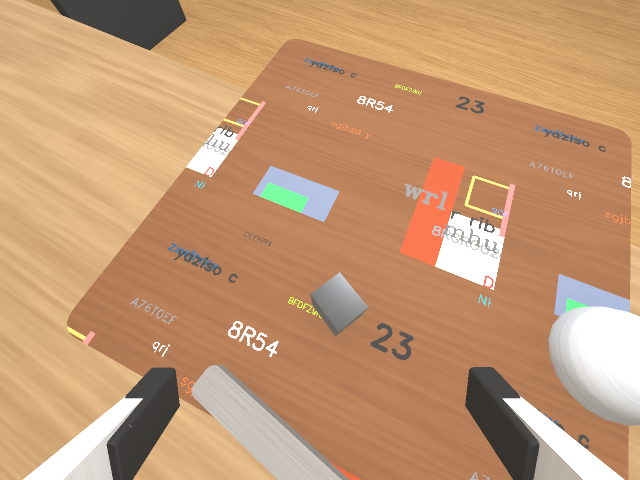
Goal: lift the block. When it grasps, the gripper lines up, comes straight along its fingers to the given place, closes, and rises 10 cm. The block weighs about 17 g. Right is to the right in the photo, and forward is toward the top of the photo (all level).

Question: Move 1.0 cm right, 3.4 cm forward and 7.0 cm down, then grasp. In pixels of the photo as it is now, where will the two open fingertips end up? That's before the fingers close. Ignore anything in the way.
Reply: (257, 317) and (418, 317)

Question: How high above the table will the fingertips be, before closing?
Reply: 1.1 cm

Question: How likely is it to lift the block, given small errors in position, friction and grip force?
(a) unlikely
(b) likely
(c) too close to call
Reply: b

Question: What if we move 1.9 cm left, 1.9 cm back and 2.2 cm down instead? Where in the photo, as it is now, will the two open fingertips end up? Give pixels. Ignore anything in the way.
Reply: (146, 435) and (401, 435)

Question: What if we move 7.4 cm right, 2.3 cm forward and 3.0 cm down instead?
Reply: (368, 328) and (580, 327)

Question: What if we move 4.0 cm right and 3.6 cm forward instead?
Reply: (294, 288) and (547, 287)
